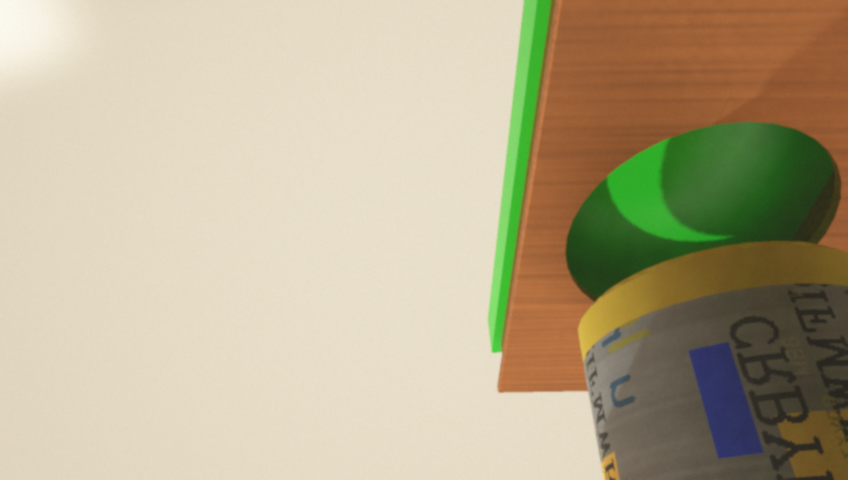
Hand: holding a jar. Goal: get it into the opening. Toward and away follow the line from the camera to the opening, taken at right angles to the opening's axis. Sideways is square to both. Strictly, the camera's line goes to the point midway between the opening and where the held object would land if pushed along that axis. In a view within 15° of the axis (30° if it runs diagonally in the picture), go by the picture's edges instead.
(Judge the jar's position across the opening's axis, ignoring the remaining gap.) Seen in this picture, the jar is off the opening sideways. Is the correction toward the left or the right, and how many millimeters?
Toward the right, 3.4 mm
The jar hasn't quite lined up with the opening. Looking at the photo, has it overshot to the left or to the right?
It has overshot to the left.
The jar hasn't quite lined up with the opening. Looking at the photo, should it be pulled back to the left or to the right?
It should be pulled back to the right.
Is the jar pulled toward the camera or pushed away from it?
pushed
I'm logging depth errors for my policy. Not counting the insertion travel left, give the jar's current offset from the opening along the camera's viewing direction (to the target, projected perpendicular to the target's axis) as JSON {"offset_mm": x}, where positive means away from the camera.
{"offset_mm": 6.0}
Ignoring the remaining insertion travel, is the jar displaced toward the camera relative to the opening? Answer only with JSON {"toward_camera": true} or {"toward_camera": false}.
{"toward_camera": false}
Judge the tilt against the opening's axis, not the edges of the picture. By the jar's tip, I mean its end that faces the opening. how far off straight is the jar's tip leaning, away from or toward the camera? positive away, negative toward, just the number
-11.8°
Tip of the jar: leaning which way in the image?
Right
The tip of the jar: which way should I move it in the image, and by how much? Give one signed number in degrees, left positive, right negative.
7.6°
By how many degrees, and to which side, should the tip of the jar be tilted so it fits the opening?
7.6° to the left
